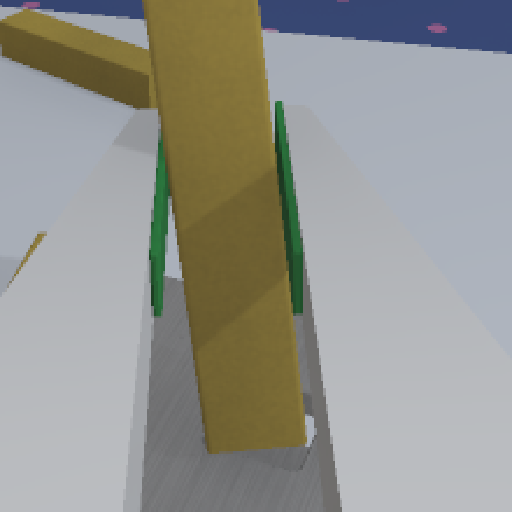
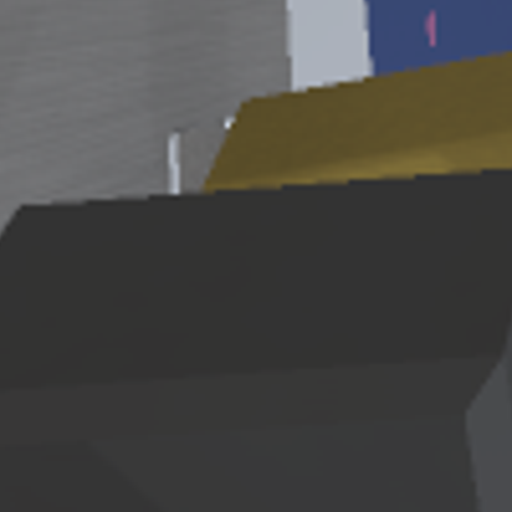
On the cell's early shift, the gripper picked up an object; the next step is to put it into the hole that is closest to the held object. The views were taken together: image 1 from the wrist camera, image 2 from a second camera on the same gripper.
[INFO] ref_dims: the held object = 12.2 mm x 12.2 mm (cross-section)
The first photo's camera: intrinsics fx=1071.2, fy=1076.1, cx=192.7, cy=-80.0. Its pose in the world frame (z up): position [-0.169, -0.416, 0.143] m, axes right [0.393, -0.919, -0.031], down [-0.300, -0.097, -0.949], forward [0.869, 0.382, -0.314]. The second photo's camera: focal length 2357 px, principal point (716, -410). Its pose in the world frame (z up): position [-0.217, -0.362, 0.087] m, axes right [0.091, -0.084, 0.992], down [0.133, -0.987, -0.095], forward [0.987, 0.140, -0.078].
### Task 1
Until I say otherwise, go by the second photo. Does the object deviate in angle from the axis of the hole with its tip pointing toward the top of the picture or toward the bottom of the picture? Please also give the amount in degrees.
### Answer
Down, 6°
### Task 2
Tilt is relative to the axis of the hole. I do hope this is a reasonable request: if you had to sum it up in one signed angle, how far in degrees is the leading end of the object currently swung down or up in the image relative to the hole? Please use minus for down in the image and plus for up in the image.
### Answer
-6°
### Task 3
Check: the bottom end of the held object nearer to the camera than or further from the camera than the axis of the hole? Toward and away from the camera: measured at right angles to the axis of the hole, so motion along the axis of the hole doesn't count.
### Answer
Nearer
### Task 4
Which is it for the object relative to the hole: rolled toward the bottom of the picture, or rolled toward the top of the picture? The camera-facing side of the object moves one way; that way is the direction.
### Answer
Down
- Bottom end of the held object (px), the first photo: (255, 412)
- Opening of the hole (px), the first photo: (266, 418)
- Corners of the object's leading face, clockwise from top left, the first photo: (206, 383), (299, 374), (307, 445), (206, 454)
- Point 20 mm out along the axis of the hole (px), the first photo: (264, 287)
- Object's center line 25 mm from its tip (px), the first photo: (232, 238)
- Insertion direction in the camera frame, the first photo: [0.03, 0.95, 0.31]
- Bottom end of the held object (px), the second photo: (248, 226)
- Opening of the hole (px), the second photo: (207, 229)
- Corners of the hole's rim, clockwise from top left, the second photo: (170, 136), (231, 117), (242, 315), (181, 351)
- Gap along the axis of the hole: 0.0036 m
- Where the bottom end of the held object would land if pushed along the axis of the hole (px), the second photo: (191, 230)
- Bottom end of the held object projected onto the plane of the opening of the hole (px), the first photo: (255, 436)
